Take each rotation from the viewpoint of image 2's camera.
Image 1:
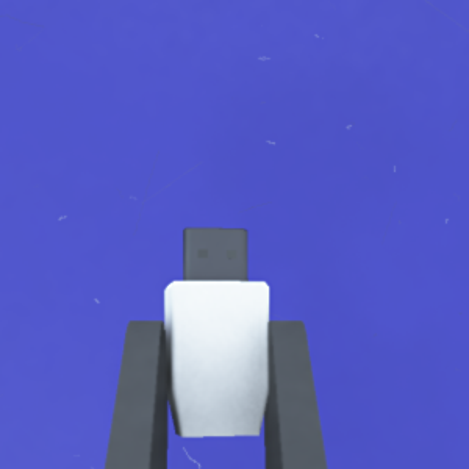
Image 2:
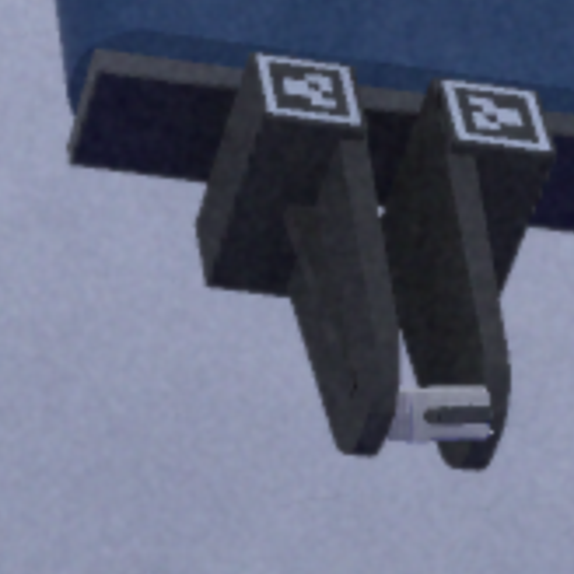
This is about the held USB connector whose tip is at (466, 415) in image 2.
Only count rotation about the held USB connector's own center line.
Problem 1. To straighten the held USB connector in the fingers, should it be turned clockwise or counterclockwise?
Clockwise

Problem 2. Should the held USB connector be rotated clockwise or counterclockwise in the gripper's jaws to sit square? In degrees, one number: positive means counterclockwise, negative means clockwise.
-11

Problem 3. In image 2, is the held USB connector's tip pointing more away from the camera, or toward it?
Toward
